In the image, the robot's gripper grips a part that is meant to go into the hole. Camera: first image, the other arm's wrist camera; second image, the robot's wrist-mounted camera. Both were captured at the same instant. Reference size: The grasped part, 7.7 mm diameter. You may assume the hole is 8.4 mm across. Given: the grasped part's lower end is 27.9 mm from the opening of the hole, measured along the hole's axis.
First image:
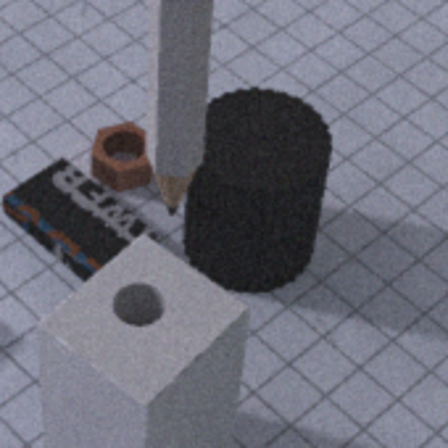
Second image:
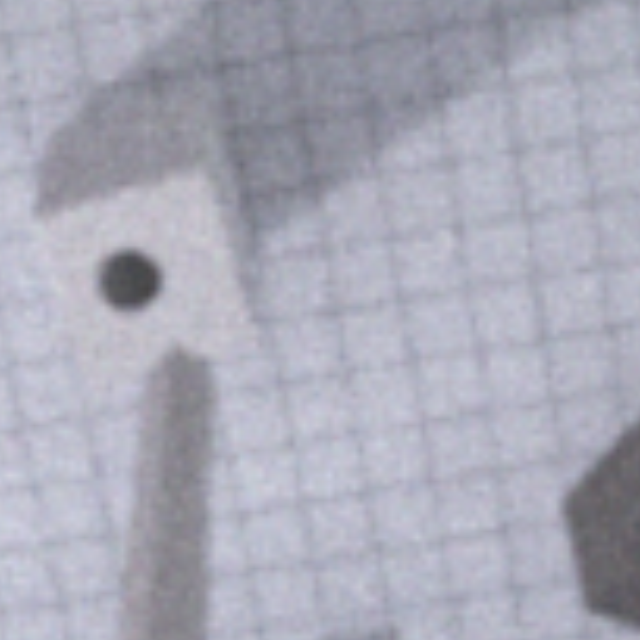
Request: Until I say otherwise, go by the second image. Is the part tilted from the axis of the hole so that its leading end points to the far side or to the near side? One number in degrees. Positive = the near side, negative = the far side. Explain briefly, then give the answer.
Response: Leading end at [181, 348]
50 mm back along its center line: [170, 522]
If it were straight, that would be at [180, 521]
The difference has a component of 1.3 px to the far side
At about 9.83 px/mm, that's 1.3 / 9.83 = 0.1 mm
Its rear end leans asin(0.1 / 50) = 0° that way
Answer: 0
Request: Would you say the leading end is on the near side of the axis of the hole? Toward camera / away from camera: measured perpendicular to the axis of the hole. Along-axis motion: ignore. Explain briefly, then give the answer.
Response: The second image: leading end at [181, 348], hole at [129, 281]
The first image: leading end at [172, 214], hole at [139, 304]
Let g be the gap along the axis, d the offset away from the second image's camera, and s the offset to the right in the second image
s ≈ 6.4 mm
In the second image it looks 7.2 mm out along the axis: 0.3 g + 0.95 d - 0.03 s = 7.2
In the first image it looks 12.6 mm out along the axis: 0.6 g - 0.41 d - 0.69 s = 12.6
Solving: g = 27.7 mm, d = -1.0 mm
Answer: Yes
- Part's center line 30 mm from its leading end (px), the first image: [178, 52]
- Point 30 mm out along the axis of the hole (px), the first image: [143, 175]
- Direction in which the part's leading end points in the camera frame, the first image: [-0.05, 0.67, 0.74]
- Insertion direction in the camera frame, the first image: [-0.06, 0.66, 0.75]
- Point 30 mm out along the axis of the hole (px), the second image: [123, 360]
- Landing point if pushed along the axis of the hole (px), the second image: [181, 275]
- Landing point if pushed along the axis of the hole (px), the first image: [165, 331]
